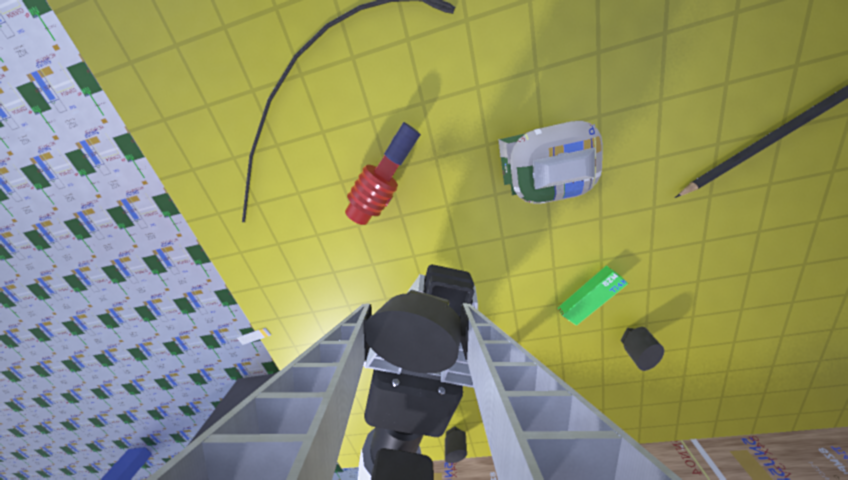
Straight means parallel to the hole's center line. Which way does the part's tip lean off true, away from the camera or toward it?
Away
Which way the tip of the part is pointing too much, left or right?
It points too much to the right.
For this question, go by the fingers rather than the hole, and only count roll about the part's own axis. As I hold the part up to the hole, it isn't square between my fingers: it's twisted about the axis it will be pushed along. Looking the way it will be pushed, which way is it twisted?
Clockwise
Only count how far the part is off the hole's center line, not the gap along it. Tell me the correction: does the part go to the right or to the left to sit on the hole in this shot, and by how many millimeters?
To the right, 11.8 millimeters
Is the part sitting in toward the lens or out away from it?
in
